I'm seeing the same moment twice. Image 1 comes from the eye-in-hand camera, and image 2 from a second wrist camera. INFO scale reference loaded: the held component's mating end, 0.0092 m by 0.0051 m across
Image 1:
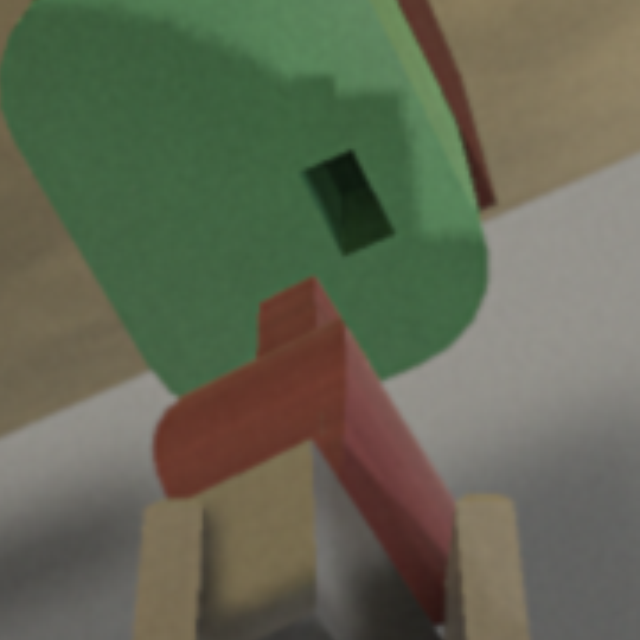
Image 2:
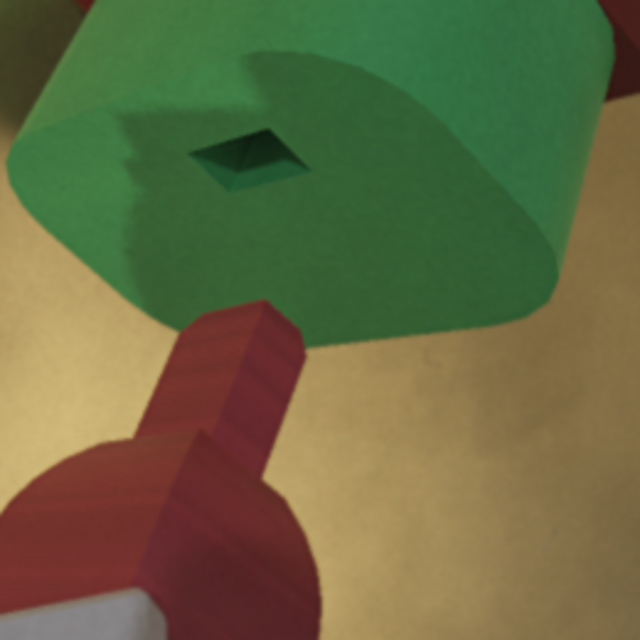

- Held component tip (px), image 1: (314, 318)
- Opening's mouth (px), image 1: (347, 203)
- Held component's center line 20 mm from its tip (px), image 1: (318, 478)
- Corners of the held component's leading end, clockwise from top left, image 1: (272, 296), (314, 275), (355, 340), (314, 361)
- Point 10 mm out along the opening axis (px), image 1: (349, 257)
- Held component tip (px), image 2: (250, 321)
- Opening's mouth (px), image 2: (248, 162)
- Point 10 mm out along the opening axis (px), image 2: (204, 260)
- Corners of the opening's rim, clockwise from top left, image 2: (187, 153), (269, 127), (312, 171), (229, 193)
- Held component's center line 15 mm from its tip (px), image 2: (178, 499)
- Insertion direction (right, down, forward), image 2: [0.40, -0.73, 0.55]
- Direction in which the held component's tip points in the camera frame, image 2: [0.40, -0.72, 0.57]
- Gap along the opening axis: 12.8 mm
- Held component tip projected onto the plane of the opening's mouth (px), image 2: (303, 190)
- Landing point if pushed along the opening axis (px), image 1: (314, 243)
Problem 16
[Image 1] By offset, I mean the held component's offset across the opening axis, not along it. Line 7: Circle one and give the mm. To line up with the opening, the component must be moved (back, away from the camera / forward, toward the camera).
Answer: Forward, toward the camera, 4.0 mm
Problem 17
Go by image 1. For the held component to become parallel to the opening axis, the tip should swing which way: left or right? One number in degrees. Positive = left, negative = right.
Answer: -1
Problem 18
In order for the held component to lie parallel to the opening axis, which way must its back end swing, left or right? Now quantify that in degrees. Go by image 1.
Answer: 1° left
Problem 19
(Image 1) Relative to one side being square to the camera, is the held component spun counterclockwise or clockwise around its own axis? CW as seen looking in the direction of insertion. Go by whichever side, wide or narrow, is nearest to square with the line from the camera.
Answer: Counterclockwise
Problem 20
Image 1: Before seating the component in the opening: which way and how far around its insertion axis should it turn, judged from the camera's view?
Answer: clockwise 3°
